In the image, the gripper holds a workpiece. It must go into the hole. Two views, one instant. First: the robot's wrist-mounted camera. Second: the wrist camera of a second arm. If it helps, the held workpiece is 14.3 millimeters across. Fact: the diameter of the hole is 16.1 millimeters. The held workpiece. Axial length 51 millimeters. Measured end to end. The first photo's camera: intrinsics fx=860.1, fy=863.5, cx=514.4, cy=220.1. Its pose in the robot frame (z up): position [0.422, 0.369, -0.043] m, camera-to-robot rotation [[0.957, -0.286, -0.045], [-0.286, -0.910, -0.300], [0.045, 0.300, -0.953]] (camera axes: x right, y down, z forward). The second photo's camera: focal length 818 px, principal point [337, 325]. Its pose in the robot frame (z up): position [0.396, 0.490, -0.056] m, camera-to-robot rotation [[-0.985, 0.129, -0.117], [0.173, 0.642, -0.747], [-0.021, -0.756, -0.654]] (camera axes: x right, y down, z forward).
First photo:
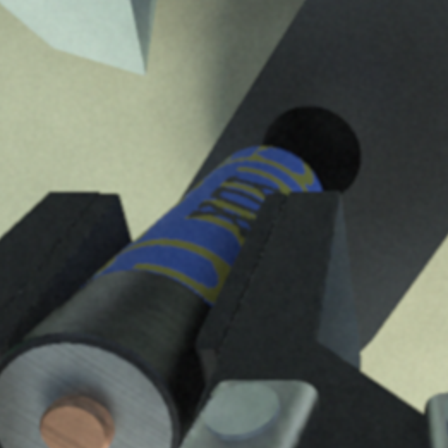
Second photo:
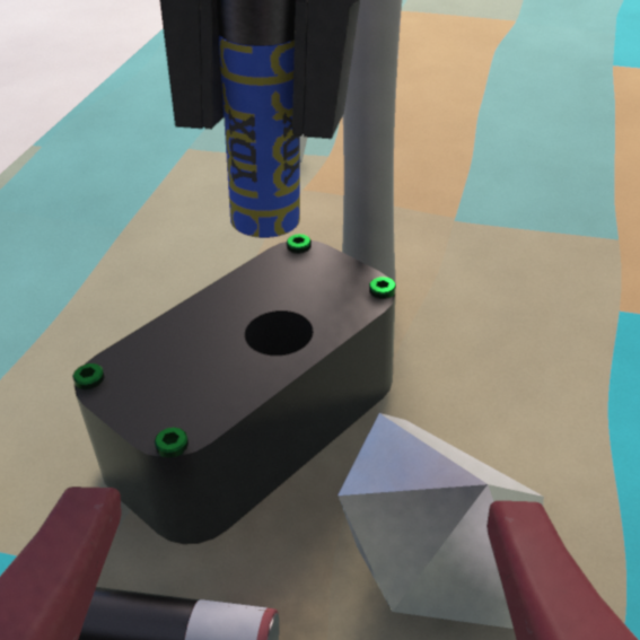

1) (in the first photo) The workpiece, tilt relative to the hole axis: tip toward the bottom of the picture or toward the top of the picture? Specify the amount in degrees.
3 degrees up

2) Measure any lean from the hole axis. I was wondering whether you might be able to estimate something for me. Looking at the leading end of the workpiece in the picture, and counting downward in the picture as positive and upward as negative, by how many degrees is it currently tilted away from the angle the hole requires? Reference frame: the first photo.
-3°

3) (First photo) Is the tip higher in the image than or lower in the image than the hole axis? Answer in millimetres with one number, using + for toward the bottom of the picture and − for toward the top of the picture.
-2

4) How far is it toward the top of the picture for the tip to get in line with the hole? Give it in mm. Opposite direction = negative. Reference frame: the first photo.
-2

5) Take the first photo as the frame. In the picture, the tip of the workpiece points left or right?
right

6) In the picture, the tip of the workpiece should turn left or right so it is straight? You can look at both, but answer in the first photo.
left
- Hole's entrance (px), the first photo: [311, 154]
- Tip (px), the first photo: [268, 200]
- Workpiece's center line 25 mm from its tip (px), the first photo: [200, 281]
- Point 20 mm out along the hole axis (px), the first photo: [286, 187]
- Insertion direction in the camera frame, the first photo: [-0.04, -0.30, 0.95]
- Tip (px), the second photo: [265, 220]
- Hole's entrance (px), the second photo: [278, 332]
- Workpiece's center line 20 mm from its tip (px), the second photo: [262, 130]
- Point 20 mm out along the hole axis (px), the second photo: [272, 263]
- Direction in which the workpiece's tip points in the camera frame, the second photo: [-0.03, 0.78, 0.62]
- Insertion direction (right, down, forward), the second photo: [0.02, 0.76, 0.65]
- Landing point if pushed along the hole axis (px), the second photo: [276, 336]
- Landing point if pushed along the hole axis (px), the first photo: [313, 145]

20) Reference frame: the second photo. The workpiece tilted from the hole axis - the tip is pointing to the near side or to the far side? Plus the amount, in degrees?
2 degrees to the near side

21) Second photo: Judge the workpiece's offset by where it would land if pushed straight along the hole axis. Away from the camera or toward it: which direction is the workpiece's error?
Toward the camera.

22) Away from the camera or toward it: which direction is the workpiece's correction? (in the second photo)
Away from the camera.
